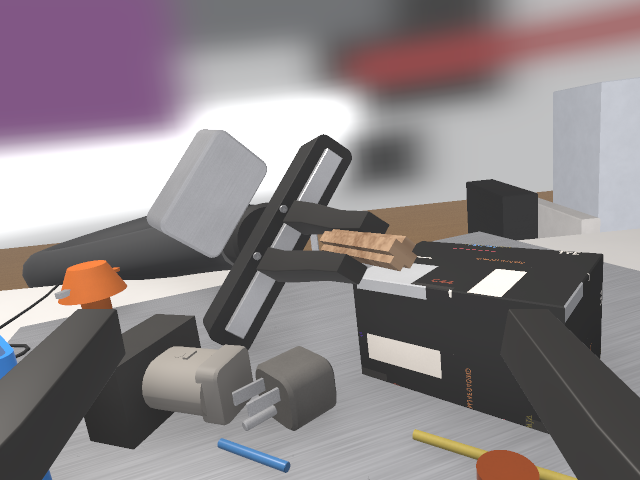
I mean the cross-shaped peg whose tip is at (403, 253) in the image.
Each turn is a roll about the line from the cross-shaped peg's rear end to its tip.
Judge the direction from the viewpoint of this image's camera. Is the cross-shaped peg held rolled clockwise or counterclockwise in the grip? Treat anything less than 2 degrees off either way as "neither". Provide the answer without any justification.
clockwise
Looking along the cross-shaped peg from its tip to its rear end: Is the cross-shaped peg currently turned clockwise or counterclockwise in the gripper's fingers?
clockwise
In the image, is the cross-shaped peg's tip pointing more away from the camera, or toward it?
toward
